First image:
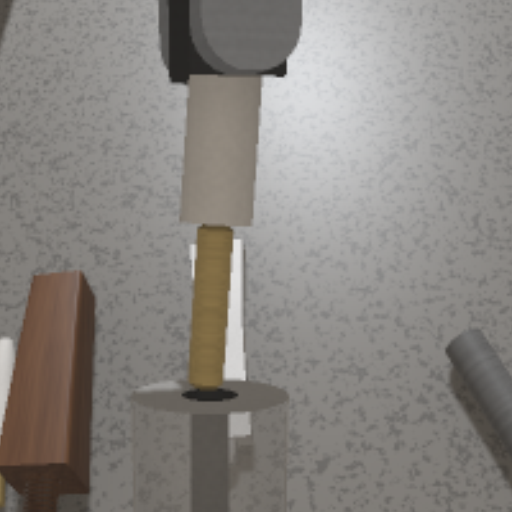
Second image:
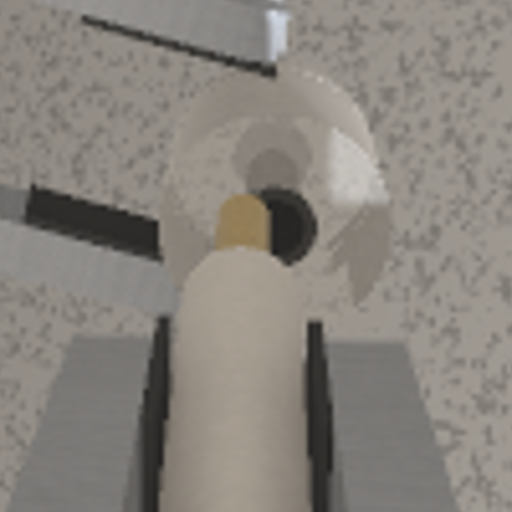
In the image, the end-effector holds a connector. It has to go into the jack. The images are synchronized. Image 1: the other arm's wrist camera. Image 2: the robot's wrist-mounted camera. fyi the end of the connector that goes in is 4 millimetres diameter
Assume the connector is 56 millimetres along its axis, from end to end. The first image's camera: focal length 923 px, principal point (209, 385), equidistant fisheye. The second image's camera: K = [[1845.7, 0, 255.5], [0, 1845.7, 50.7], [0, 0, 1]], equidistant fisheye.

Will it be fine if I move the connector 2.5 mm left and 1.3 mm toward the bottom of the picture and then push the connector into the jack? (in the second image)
Not yet. That move goes the wrong way. Tilt the connector's rear end 4° toward the top of the picture, pivoting on its leading end. Shift the connector 2.5 mm right and 1.3 mm toward the bottom of the picture. Then guide it straight in.
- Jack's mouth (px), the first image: (209, 394)
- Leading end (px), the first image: (205, 387)
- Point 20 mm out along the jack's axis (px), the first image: (209, 218)
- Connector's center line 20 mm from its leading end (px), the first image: (217, 205)
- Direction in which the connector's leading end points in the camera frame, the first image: [-0.07, 0.98, 0.20]
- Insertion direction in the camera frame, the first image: [0.00, 0.98, 0.21]
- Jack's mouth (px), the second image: (275, 228)
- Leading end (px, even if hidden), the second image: (243, 216)
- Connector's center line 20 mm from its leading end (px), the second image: (240, 313)
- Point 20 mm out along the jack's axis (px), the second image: (278, 306)
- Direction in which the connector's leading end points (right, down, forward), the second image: [0.00, -0.23, 0.97]
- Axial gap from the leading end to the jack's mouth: 1.5 mm
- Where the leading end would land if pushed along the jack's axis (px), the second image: (243, 211)
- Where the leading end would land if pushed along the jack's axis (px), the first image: (205, 400)
